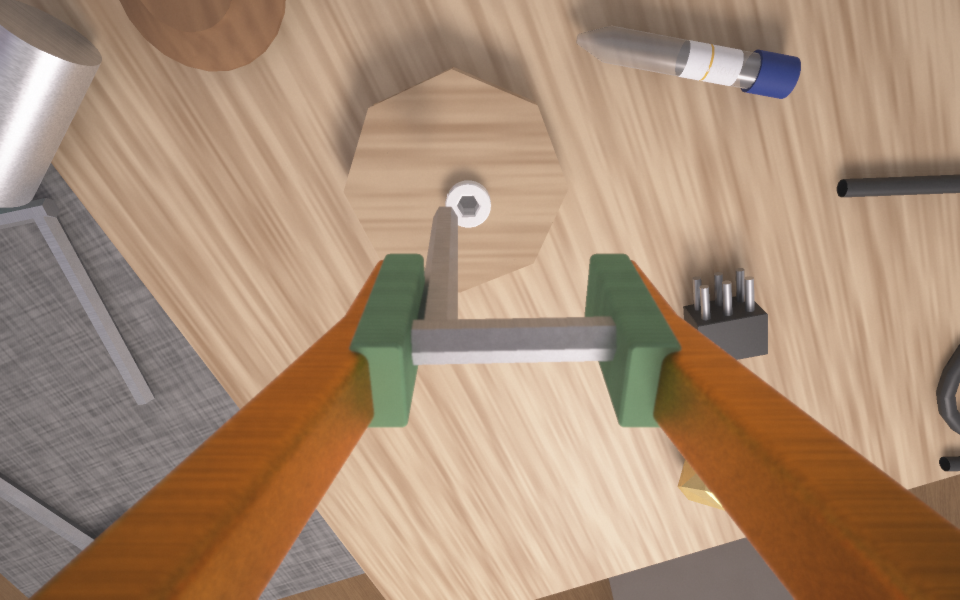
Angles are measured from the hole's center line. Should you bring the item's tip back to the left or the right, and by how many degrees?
The right, 2°
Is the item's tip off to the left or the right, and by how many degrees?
The left, 2°
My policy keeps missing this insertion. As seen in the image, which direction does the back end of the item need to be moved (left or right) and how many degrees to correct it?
Left, 2 degrees
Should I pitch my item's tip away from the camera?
No.
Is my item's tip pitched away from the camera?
Yes.
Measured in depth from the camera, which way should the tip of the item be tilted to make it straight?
Toward the camera
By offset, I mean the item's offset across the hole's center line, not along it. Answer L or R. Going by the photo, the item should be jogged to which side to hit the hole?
R
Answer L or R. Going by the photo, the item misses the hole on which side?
L
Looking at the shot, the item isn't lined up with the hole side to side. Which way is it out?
Left
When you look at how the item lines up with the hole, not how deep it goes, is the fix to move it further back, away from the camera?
Yes
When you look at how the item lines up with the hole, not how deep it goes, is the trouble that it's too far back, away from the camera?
No
